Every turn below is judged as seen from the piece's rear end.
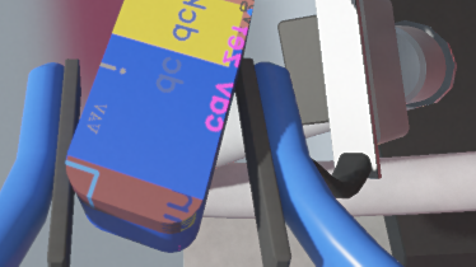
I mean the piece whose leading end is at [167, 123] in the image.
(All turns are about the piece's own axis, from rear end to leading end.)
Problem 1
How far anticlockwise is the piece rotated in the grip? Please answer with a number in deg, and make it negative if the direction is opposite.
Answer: -19
